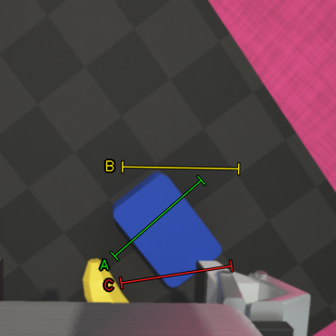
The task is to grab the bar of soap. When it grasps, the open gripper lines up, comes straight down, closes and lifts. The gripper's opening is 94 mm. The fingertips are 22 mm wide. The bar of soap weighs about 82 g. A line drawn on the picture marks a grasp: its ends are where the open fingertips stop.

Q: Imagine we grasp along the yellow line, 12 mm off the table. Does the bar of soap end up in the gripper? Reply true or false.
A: false
